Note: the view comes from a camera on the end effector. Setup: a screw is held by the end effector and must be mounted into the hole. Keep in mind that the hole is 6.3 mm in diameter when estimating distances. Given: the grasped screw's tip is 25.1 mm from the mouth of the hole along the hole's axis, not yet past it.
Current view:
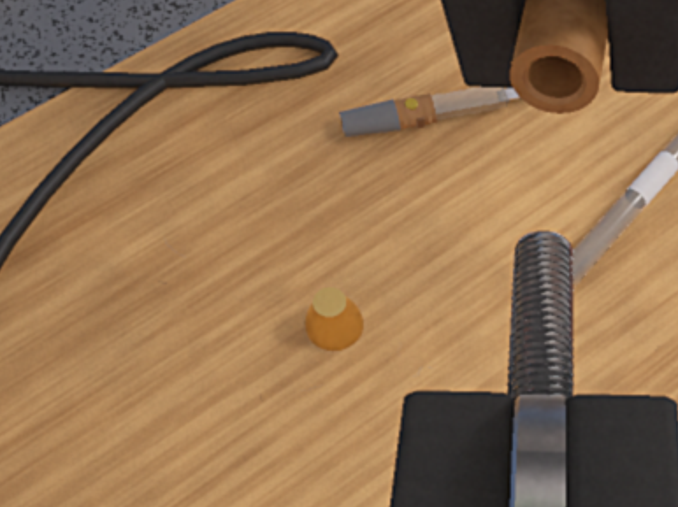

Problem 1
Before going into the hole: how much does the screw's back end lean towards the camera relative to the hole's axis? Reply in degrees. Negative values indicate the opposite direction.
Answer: 11
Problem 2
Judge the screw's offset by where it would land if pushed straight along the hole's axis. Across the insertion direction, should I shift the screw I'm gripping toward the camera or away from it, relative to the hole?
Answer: I should shift it away from the camera.
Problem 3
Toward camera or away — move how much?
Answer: 2.8 mm away from the camera.
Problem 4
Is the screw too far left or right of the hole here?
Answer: right
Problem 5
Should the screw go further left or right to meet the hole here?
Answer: left
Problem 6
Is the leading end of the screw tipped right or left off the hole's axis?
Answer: left
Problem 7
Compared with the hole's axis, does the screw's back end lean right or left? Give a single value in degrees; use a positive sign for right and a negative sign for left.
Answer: 6
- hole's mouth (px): (554,80)
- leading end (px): (543,250)
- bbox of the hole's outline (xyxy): [527, 59, 581, 101]
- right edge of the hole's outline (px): (581,86)
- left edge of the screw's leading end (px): (514,247)
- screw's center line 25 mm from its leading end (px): (538,461)
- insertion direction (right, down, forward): [0.16, -0.89, 0.43]
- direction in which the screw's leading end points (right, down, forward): [0.03, -0.81, 0.59]
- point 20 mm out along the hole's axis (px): (526,222)
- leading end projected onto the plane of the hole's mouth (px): (577,66)
